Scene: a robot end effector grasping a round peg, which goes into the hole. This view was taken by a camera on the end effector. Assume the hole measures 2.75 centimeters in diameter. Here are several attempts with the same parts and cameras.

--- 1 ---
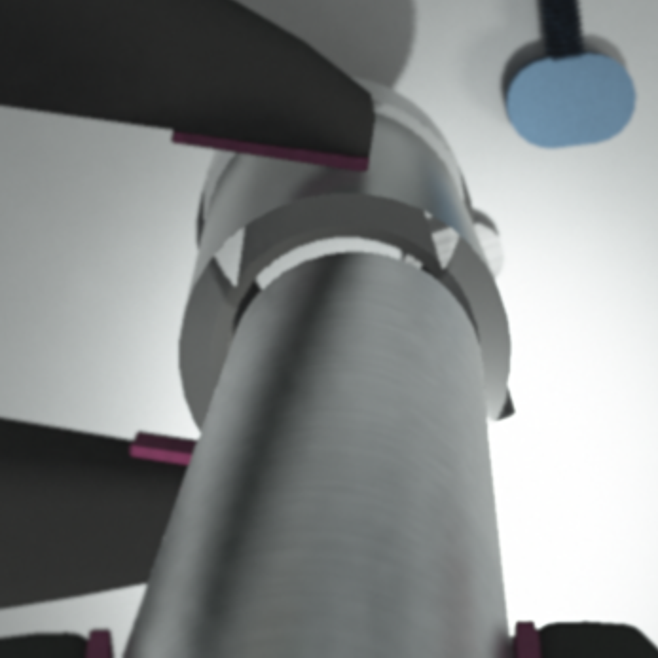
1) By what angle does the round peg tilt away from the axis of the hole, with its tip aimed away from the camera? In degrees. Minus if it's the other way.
0.0
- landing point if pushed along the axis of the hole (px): (352, 325)

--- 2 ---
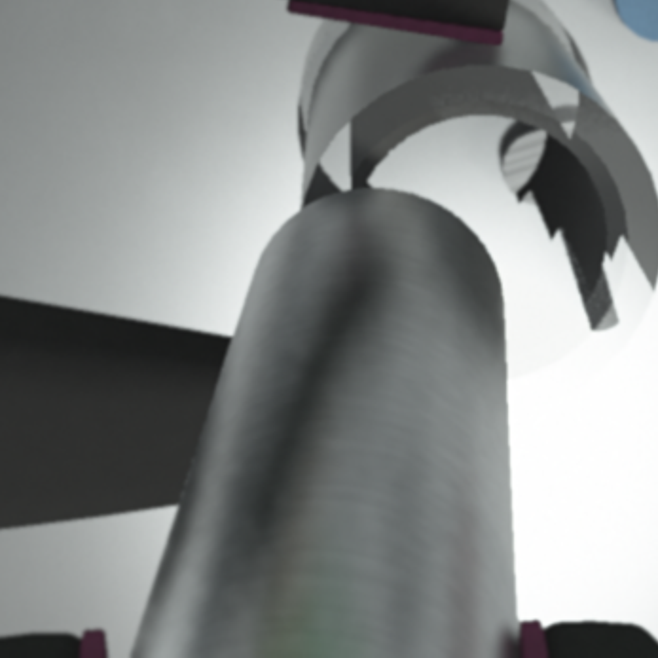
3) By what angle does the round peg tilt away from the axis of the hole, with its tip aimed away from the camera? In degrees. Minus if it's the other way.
-3.7
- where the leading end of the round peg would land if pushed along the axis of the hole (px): (377, 297)

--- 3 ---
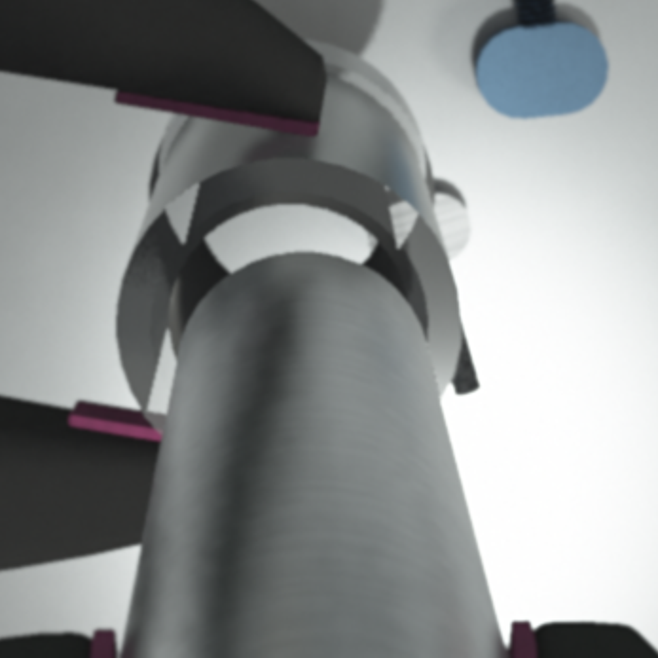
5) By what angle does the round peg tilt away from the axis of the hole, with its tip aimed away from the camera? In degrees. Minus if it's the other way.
0.7
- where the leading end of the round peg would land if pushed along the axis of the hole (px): (303, 339)

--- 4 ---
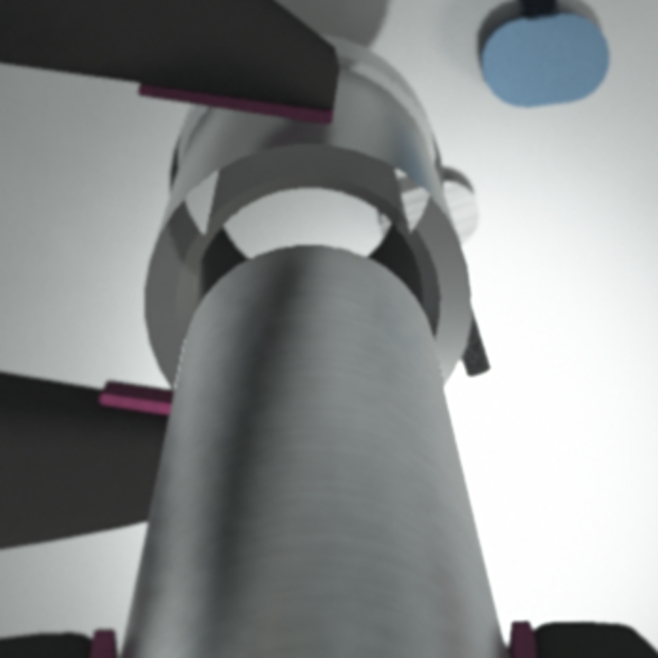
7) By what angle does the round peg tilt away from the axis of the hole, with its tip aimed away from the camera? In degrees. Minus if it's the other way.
0.0
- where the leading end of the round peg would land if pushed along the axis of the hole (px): (308, 304)

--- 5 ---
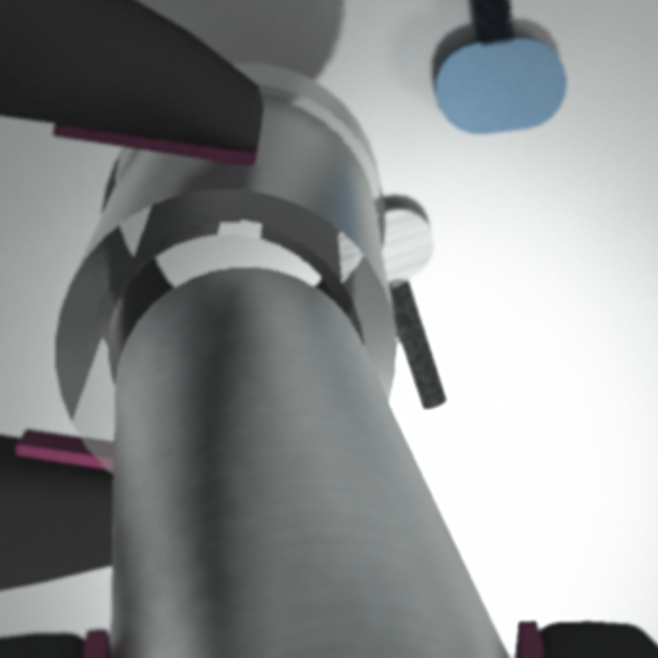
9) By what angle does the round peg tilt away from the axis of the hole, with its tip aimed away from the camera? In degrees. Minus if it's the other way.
2.8
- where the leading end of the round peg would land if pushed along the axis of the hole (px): (245, 349)

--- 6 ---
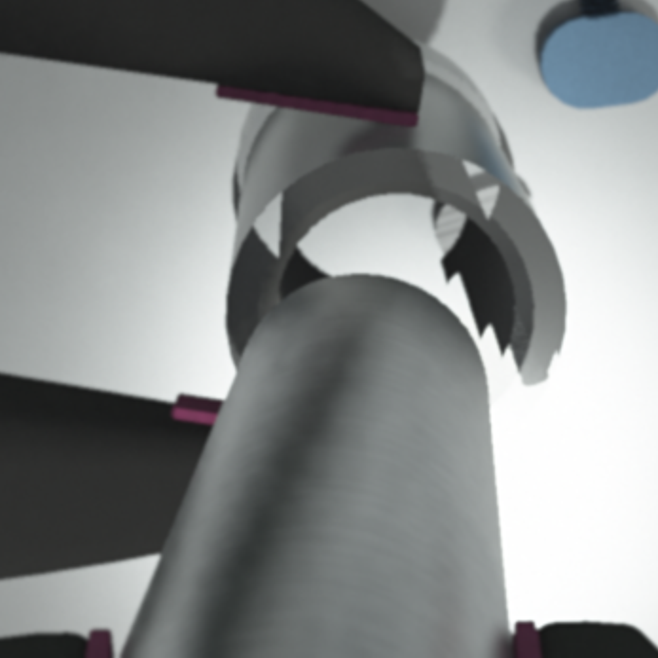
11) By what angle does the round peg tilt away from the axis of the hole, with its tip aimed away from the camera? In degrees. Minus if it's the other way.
3.5
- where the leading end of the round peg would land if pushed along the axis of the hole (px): (359, 355)

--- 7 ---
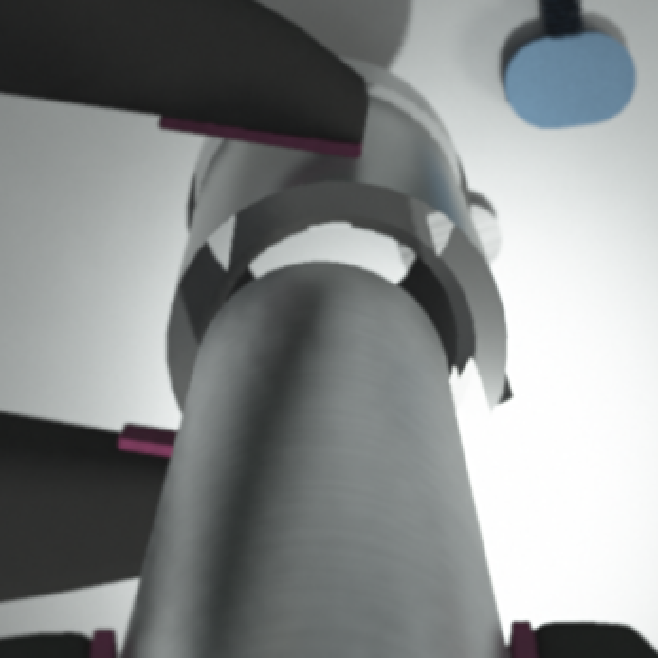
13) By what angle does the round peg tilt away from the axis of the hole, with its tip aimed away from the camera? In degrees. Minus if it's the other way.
1.7
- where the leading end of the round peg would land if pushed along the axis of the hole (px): (320, 346)

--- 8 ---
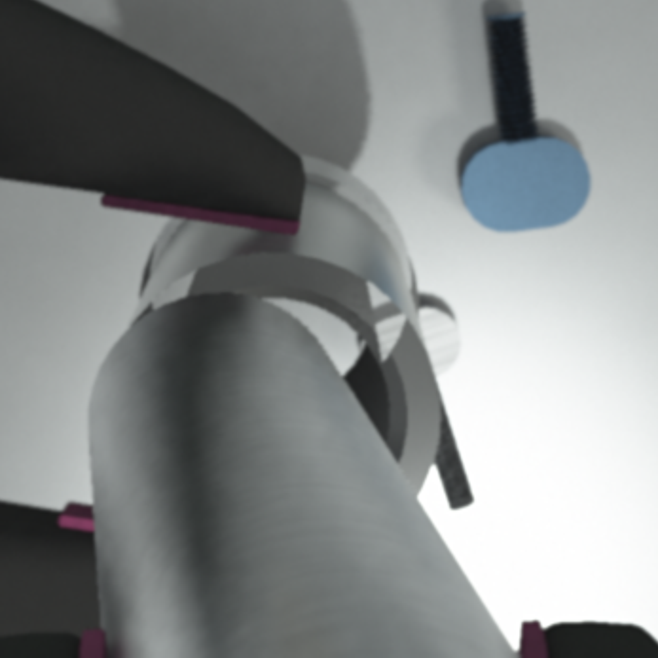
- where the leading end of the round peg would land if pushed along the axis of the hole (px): (220, 379)
